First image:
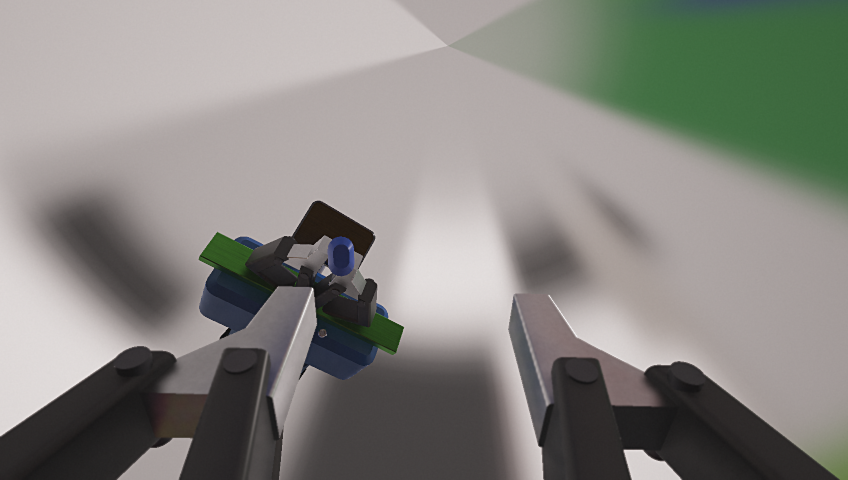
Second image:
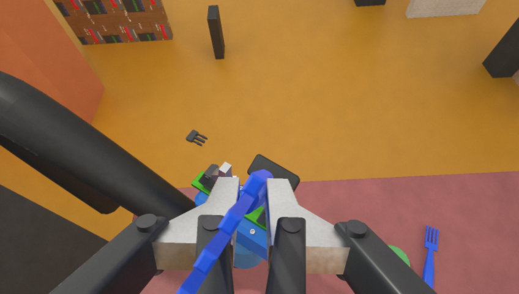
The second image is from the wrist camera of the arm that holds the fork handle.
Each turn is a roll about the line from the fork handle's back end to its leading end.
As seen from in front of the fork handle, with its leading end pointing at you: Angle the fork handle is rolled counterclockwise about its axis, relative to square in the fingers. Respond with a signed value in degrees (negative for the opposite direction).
30.6
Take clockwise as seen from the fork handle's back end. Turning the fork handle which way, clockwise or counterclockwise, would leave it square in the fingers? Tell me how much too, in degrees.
counterclockwise, 30.6 degrees
